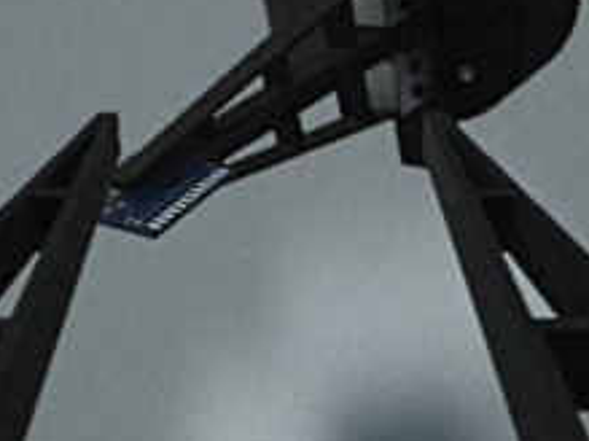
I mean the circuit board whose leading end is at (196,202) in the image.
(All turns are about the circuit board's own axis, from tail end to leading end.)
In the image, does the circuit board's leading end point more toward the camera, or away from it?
toward

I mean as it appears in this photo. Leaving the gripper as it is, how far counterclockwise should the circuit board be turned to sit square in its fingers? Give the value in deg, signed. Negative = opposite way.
-5

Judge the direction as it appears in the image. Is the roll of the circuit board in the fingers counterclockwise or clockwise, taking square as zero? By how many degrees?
5° counterclockwise
